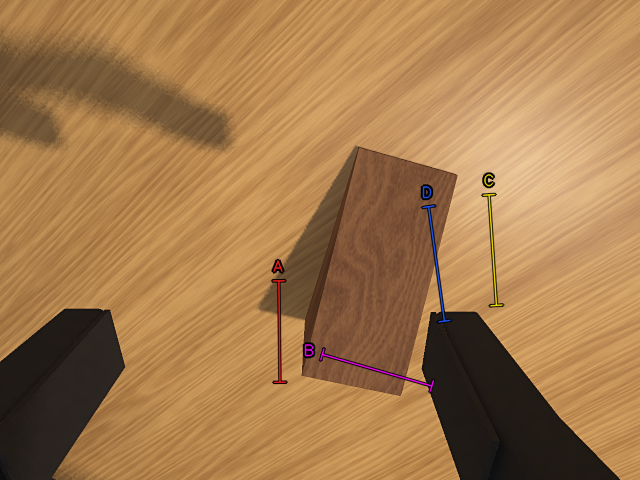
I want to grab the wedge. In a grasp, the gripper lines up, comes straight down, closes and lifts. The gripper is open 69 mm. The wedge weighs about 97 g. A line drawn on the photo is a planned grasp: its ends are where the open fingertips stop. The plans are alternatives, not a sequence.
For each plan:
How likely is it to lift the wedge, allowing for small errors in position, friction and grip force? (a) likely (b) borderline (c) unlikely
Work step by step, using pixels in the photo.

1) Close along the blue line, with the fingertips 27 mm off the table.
Open fingertips: (428, 206) and (444, 321)
Way in: clear.
The fingers overlap it by 1 mm from their tips.
They only catch its edge, so the first finger pushes it aside.
Answer: c

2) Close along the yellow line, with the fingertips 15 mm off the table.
Open fingertips: (489, 194) and (496, 305)
Way in: clear.
Between the pads: nothing. They close 18 mm to the side of it.
Answer: c
